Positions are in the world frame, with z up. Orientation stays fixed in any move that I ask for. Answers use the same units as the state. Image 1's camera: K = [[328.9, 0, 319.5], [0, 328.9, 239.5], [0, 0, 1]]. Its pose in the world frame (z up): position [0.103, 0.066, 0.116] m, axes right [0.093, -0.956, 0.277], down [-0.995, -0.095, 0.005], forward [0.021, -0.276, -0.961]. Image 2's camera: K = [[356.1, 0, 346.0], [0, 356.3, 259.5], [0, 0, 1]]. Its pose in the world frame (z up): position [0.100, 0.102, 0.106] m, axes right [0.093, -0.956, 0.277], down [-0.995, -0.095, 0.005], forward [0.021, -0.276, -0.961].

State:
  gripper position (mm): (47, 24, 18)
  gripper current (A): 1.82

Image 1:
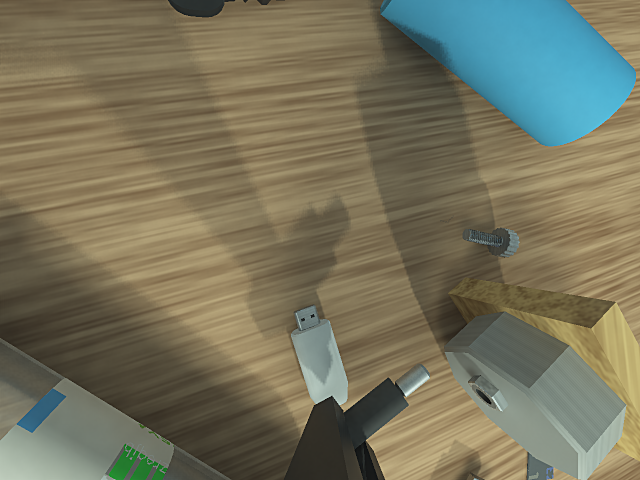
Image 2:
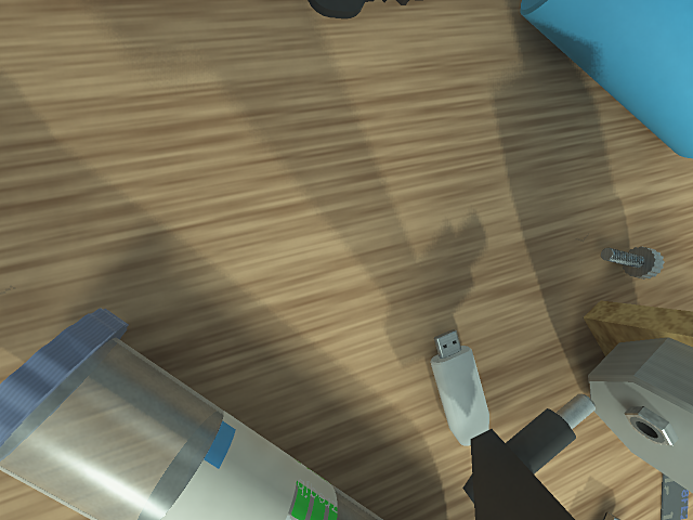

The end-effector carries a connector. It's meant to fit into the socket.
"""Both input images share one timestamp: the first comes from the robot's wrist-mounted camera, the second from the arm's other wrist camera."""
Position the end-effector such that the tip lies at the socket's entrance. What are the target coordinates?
(38, 2, 20)
